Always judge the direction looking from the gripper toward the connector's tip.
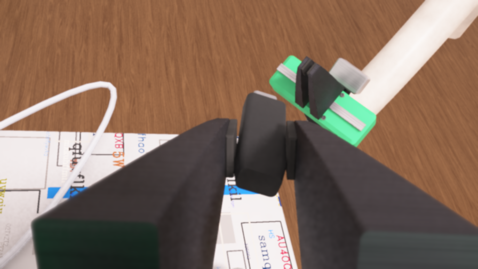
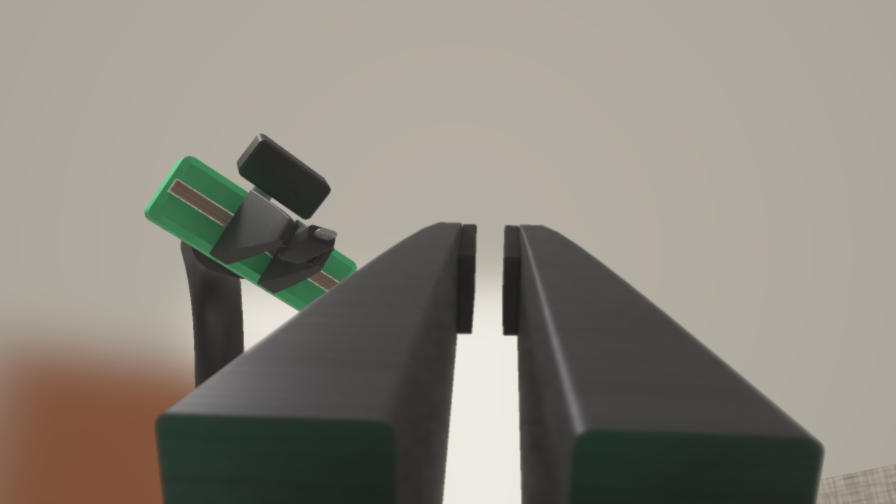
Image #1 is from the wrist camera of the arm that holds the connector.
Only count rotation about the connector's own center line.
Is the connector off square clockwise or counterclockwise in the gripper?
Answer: Clockwise
